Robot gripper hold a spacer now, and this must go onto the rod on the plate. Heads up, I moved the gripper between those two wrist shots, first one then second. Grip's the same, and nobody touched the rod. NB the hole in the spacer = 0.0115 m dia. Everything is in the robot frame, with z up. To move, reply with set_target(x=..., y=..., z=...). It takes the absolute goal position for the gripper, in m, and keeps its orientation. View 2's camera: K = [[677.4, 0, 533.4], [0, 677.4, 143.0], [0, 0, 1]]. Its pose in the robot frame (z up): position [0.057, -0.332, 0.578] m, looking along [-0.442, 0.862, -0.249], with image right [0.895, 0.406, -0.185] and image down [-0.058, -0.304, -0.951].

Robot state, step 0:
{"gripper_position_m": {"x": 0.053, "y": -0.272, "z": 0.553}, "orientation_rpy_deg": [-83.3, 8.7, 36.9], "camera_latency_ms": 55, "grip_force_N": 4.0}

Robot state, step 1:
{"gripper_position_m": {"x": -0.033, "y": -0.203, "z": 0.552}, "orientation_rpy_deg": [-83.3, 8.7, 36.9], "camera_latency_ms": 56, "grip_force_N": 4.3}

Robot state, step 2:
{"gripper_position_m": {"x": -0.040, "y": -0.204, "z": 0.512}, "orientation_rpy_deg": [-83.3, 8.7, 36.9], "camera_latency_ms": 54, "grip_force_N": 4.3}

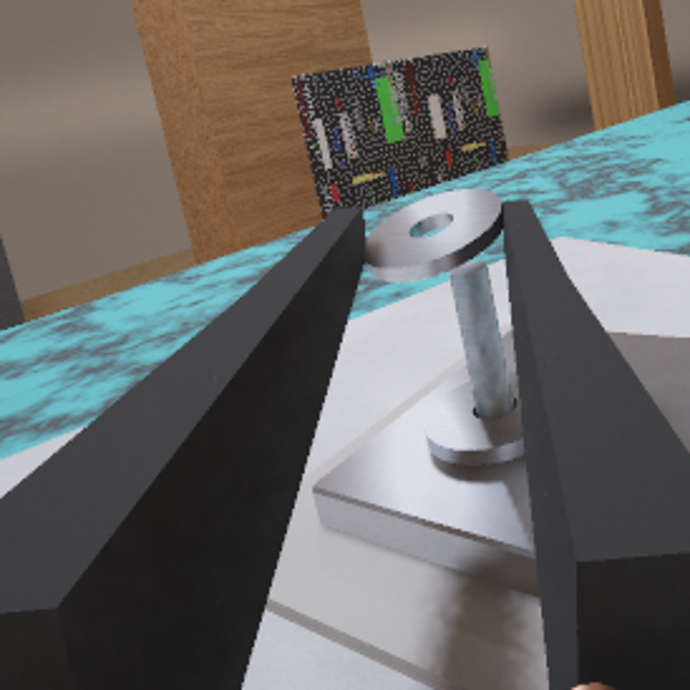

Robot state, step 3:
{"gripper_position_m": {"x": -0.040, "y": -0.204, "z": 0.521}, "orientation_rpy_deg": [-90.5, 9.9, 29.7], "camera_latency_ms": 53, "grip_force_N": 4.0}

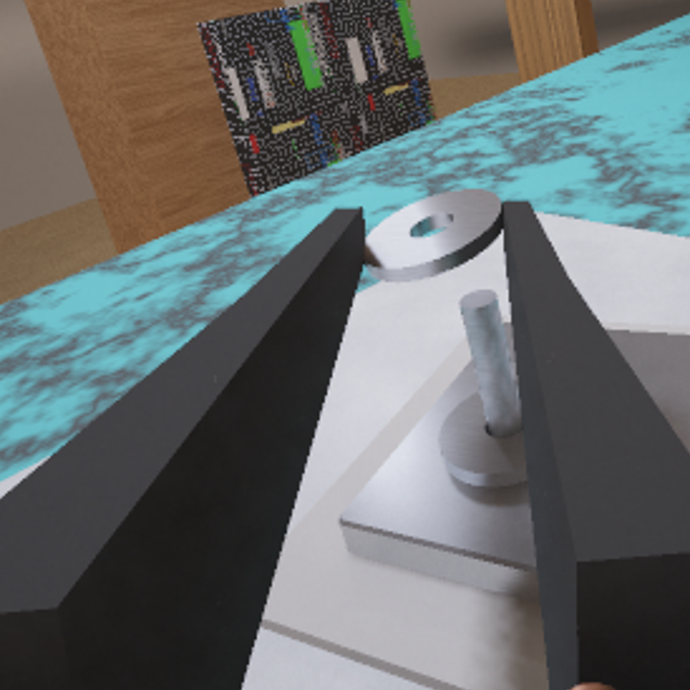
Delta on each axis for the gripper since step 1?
{"x": -0.007, "y": -0.001, "z": -0.031}
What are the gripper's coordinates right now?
{"x": -0.040, "y": -0.204, "z": 0.521}
